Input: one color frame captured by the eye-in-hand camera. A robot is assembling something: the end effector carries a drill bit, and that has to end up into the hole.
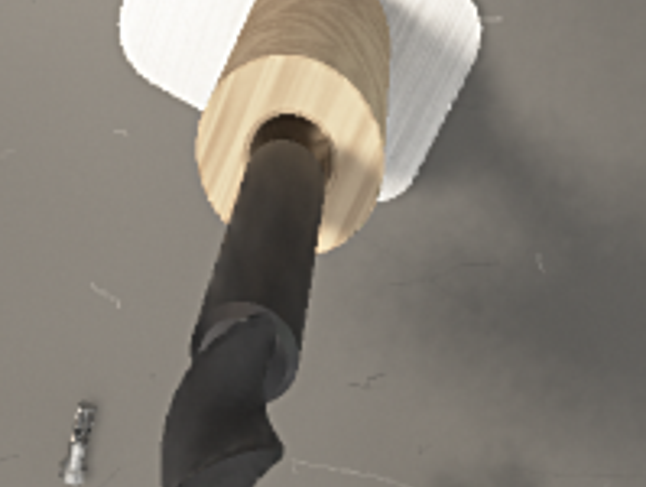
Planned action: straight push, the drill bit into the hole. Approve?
Yes. It's lined up and straight, so push it straight in.
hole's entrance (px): (290, 162)
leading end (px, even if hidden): (285, 181)
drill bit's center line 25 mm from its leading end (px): (269, 249)
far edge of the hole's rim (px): (280, 204)
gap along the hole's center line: 8.7 mm
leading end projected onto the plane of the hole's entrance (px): (290, 161)
